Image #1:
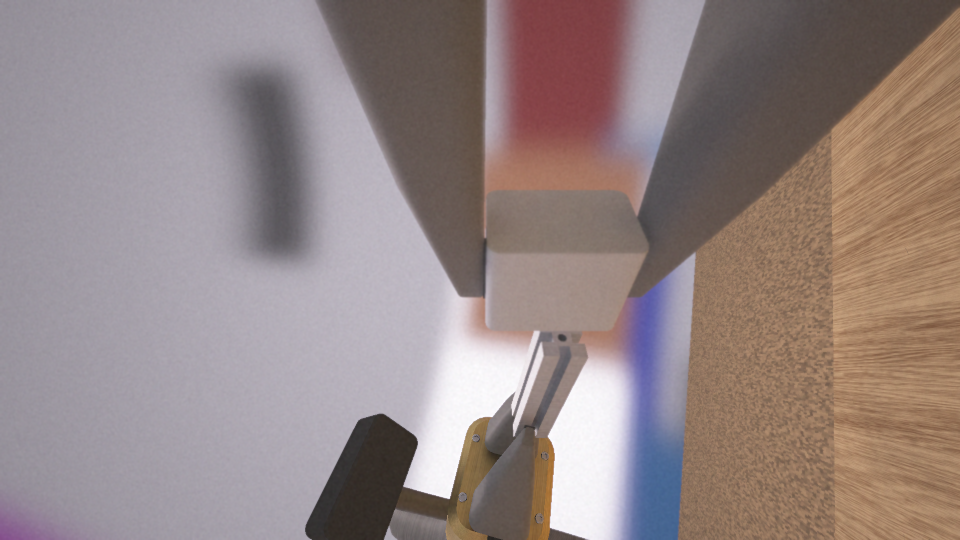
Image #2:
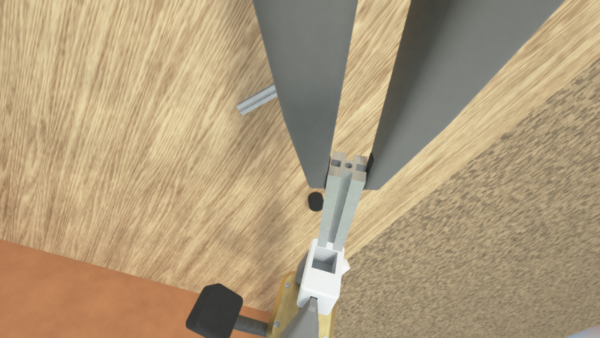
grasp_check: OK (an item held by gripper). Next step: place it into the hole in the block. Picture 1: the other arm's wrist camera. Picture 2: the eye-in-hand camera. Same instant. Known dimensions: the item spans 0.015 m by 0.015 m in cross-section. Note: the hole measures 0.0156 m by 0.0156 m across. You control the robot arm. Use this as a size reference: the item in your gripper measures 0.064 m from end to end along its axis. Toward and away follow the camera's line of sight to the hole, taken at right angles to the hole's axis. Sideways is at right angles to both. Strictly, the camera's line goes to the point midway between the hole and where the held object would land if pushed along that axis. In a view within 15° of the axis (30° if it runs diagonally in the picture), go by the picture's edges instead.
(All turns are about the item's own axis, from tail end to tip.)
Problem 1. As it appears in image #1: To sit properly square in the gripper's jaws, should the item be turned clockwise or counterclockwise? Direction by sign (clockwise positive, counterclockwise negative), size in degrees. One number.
13
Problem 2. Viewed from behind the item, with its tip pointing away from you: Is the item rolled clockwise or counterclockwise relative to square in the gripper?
Clockwise
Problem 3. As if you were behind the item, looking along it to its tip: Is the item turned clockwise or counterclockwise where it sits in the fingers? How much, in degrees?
13° clockwise
